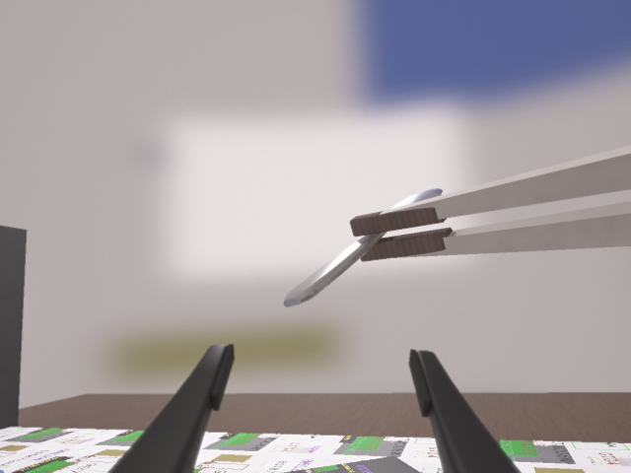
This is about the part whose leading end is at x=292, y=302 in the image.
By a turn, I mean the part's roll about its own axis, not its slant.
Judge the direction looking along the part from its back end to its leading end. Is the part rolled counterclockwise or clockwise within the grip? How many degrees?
9° clockwise
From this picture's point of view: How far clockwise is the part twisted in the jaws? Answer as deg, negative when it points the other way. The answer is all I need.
-9
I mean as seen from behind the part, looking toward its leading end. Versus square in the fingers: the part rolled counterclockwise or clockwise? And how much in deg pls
9° clockwise
